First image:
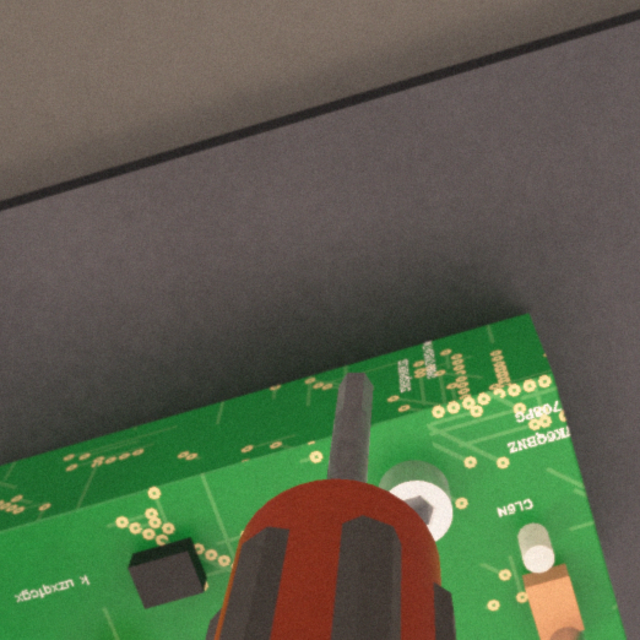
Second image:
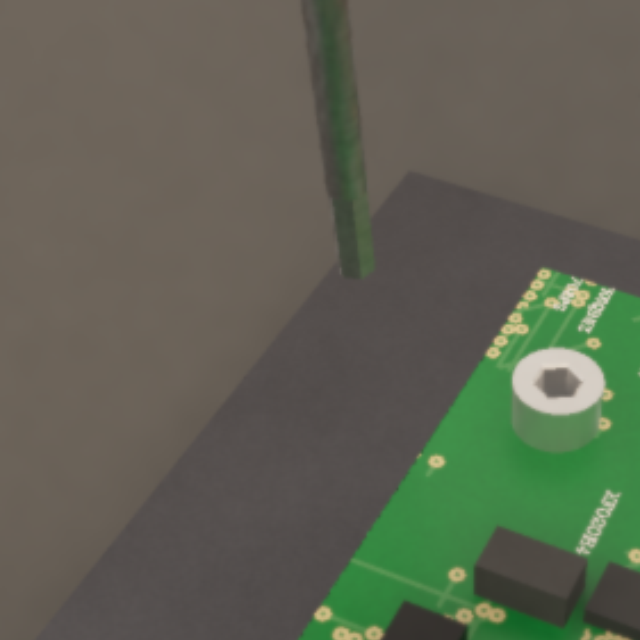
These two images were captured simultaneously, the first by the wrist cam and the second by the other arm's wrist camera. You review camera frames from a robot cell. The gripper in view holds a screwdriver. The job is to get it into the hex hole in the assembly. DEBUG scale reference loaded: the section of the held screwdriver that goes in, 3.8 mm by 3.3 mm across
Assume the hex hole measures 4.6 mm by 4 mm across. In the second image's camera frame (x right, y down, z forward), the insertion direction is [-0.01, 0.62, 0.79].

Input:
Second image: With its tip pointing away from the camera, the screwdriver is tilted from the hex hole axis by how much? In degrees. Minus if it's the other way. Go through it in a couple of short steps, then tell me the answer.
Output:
Tip at (356, 268)
20 mm back along its center line: (335, 95)
If it were straight, that would be at (341, 90)
The difference has a component of 4.6 px toward the camera
At about 6.89 px/mm, that's 4.6 / 6.89 = 0.7 mm
Its tail end leans asin(0.7 / 20) = 2° that way, so its tip points away from the camera
Answer: 2
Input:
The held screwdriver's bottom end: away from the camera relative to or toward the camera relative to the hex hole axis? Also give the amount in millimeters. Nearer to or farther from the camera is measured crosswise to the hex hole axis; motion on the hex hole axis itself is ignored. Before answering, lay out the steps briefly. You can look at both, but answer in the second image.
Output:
The second image: tip at (356, 268), hex hole at (558, 380)
The first image: tip at (356, 385), hex hole at (415, 514)
Let g be the gap along the axis, d the offset away from the second image's camera, and s the offset to the right in the second image
s ≈ -19.7 mm
In the second image it looks 9.5 mm out along the axis: 0.7 g + 0.71 d + 0.07 s = 9.5
In the first image it looks -14.6 mm out along the axis: 0.48 g - 0.53 d + 0.7 s = -14.6
Solving: g = 7.3 mm, d = 8.1 mm
Answer: Away, 8.1 mm
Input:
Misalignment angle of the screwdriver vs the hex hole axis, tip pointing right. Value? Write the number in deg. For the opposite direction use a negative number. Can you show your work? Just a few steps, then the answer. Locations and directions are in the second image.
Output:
Tip at (356, 268)
20 mm back along its center line: (335, 95)
If it were straight, that would be at (341, 90)
The difference has a component of 5.5 px left
At about 11.69 px/mm, that's 5.5 / 11.69 = 0.5 mm
Its tail end leans asin(0.5 / 20) = 1° that way, so its tip points right
Answer: 1
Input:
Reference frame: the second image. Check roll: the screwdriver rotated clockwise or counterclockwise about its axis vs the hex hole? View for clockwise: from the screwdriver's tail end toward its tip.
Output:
Clockwise
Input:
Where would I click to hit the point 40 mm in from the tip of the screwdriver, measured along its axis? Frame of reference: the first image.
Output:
(336, 580)
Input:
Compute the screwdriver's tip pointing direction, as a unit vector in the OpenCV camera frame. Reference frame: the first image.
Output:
[0.00, -0.31, 0.95]
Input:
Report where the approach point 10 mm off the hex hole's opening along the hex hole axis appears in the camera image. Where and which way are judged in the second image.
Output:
(564, 304)
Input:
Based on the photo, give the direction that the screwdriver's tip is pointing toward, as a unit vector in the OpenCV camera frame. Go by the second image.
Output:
[0.01, 0.59, 0.81]
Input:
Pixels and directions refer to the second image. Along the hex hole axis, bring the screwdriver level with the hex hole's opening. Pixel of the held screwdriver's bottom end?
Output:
(360, 323)
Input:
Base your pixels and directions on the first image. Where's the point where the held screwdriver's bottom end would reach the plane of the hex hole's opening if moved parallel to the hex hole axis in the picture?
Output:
(356, 361)
